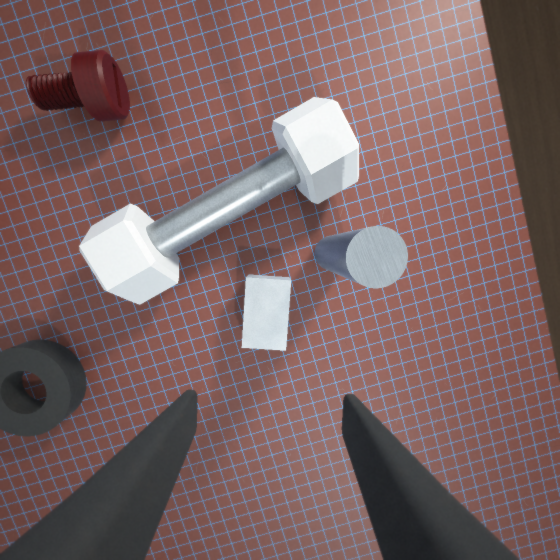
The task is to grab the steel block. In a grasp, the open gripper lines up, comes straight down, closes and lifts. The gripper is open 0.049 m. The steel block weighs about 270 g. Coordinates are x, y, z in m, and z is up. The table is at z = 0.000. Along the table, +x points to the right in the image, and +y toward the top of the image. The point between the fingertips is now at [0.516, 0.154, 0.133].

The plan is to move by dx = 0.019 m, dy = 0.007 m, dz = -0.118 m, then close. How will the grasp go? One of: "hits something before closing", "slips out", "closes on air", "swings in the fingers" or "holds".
hits something before closing

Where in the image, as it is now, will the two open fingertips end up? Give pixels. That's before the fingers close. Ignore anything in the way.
[265, 314] and [334, 316]
